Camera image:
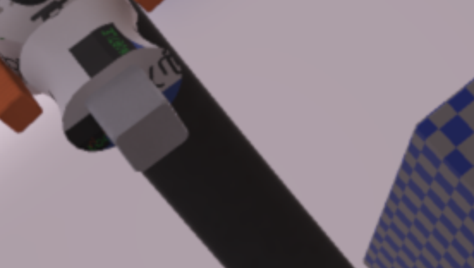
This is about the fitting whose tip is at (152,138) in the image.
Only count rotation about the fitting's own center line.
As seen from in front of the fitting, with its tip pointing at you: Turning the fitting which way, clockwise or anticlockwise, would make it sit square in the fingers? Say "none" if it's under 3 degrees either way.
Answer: Anticlockwise
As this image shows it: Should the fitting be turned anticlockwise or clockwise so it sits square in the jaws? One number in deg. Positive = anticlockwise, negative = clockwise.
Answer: +9
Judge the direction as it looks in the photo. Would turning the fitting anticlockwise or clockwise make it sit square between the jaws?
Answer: Anticlockwise
